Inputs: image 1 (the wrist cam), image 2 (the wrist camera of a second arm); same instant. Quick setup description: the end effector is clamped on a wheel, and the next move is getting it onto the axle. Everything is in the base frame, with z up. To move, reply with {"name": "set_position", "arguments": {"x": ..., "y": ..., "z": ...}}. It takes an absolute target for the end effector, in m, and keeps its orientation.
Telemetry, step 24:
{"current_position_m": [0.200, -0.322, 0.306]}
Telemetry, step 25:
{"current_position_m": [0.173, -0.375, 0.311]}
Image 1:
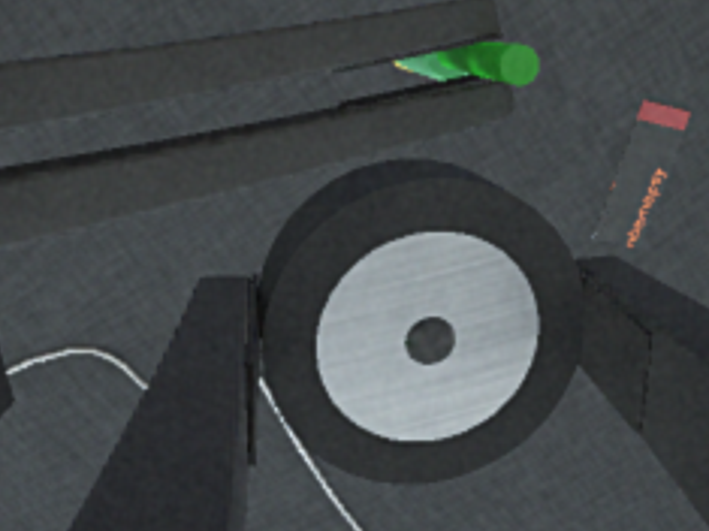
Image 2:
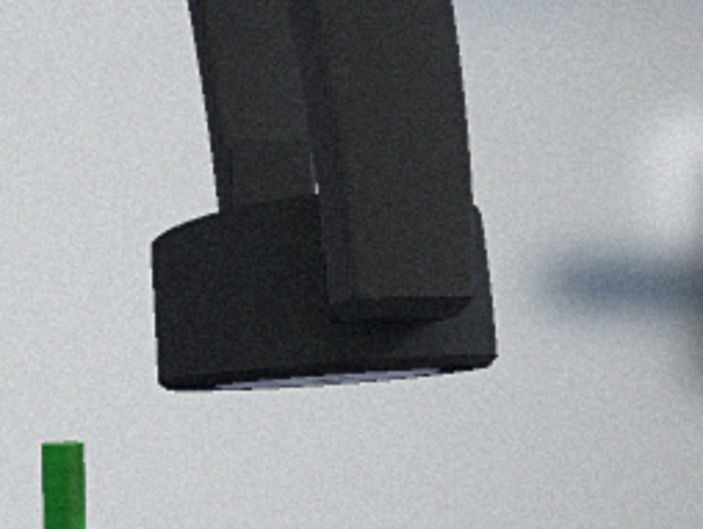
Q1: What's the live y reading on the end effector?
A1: -0.375

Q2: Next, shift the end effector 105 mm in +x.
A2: {"name": "set_position", "arguments": {"x": 0.278, "y": -0.375, "z": 0.311}}

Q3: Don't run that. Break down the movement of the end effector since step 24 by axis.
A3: [-0.027, -0.053, 0.005]
